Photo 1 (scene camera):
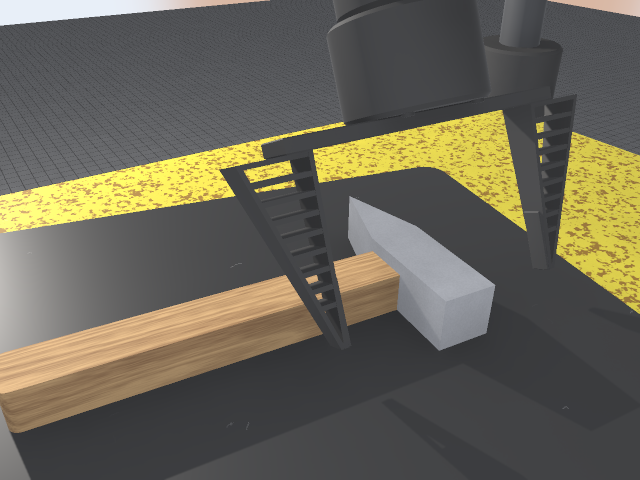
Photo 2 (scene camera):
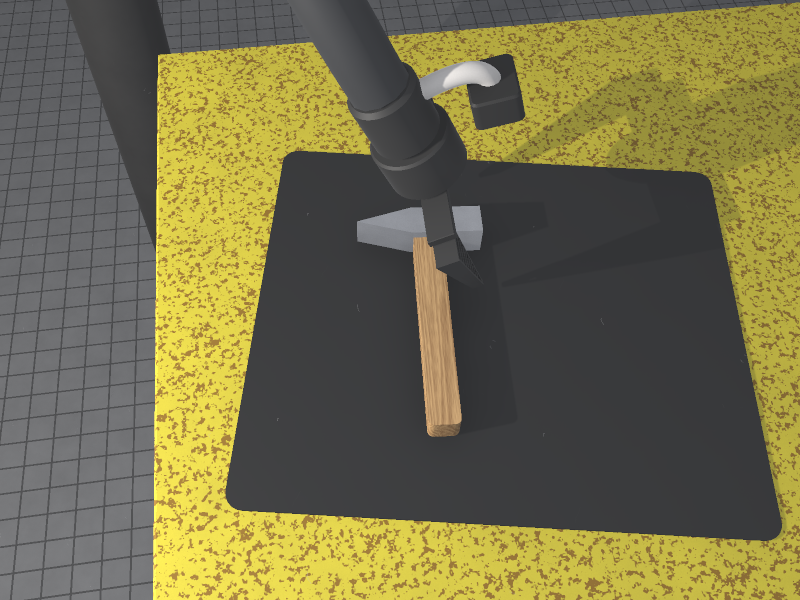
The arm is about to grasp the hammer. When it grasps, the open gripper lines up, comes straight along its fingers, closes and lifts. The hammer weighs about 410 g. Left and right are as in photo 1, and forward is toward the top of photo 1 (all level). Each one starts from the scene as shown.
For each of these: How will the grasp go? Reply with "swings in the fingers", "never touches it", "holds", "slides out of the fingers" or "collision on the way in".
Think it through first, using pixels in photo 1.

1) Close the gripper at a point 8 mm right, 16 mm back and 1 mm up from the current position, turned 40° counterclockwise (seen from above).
Open fingertips: [460, 422] and [493, 260]
Their height above the table: 14 mm
Way in: clear.
The fingers overlap it by 15 mm from their tips.
They meet a corner or a slope.
That's too steep for friction to hold.
Answer: slides out of the fingers

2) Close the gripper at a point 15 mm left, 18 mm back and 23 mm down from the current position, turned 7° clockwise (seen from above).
Open fingertips: [298, 411] and [518, 341]
Their height above the table: -10 mm
Way in: a finger hits the table at [511, 312].
Answer: collision on the way in

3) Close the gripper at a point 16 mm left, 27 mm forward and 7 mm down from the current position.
Open fingertips: [304, 315] and [488, 251]
Their height above the table: 6 mm
Way in: a finger hits the hammer at [290, 280].
Answer: collision on the way in

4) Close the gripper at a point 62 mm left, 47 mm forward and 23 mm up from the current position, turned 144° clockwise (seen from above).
Open fingertips: [250, 258] and [347, 163]
Their height above the table: 36 mm
Way in: clear.
Between the pads: nothing. They close 17 mm short of it.
Answer: never touches it
